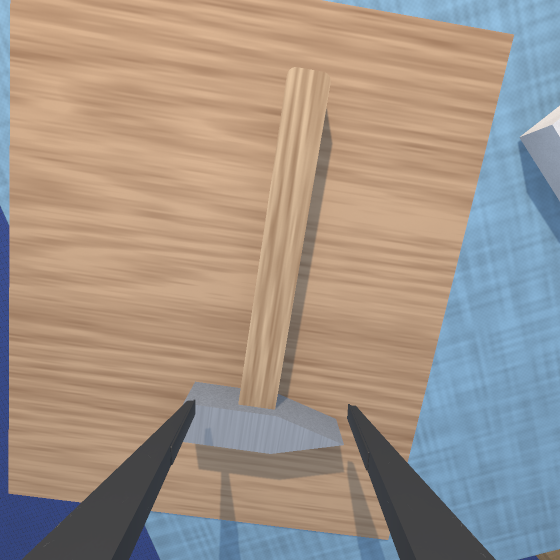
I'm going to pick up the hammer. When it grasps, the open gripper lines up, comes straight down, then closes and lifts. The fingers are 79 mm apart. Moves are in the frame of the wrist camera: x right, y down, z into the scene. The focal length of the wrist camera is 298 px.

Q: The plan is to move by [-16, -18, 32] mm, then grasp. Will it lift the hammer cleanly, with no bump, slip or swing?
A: Yes.
